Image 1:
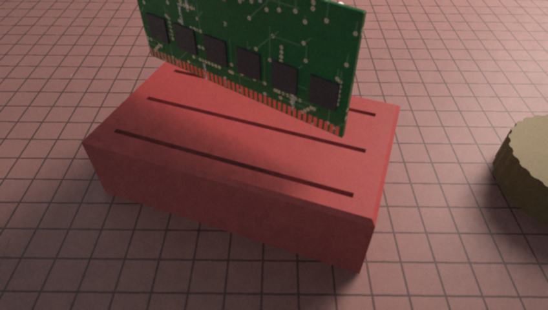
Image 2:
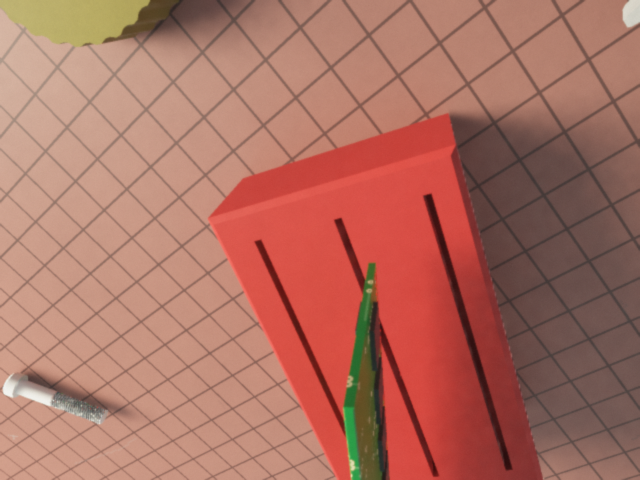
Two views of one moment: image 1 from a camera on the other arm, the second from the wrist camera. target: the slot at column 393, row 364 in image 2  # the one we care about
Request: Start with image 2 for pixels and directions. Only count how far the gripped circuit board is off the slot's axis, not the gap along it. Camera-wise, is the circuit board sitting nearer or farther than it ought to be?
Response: farther
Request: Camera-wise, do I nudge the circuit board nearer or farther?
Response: nearer
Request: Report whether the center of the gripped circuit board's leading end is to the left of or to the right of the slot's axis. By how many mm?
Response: left, 1.8 mm
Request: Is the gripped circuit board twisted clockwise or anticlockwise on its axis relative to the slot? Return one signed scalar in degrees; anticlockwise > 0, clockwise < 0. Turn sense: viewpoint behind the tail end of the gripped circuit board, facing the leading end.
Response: -14
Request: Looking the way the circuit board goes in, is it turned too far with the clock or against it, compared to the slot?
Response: With it
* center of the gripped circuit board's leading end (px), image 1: [236, 90]
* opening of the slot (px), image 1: [248, 122]
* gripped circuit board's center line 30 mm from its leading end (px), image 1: [229, 11]
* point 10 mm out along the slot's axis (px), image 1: [247, 101]
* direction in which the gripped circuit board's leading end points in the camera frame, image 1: [-0.01, 0.70, 0.71]
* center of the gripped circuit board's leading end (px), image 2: [382, 412]
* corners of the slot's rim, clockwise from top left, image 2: [336, 226], [344, 224], [438, 472], [431, 473]
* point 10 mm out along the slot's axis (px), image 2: [391, 391]
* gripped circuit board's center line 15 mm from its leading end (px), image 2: [378, 462]
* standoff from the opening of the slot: 9.9 mm
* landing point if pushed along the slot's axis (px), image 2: [384, 384]
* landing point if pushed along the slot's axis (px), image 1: [237, 112]
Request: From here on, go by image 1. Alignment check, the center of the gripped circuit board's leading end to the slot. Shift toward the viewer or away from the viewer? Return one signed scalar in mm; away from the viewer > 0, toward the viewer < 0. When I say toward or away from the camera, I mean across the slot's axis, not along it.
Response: -6.5
